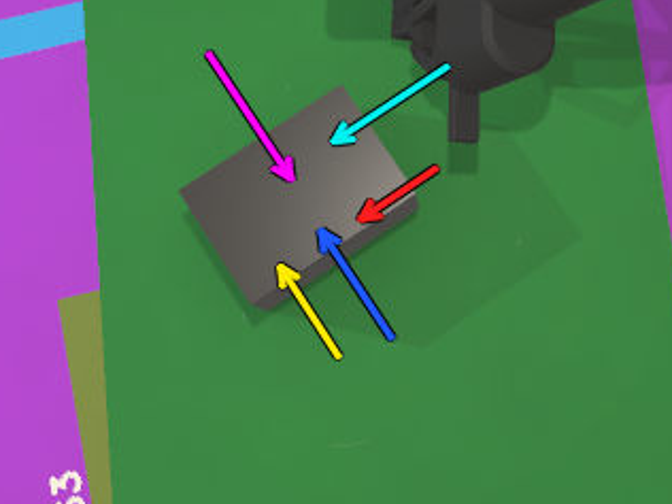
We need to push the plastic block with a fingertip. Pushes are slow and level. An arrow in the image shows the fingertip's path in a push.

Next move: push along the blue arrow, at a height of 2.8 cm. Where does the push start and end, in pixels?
From (391, 337) to (321, 231)

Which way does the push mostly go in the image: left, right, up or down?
up

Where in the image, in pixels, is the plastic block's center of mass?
(303, 199)

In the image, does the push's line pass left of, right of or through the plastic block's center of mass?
Through it

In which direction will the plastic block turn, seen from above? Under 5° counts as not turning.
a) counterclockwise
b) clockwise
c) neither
c
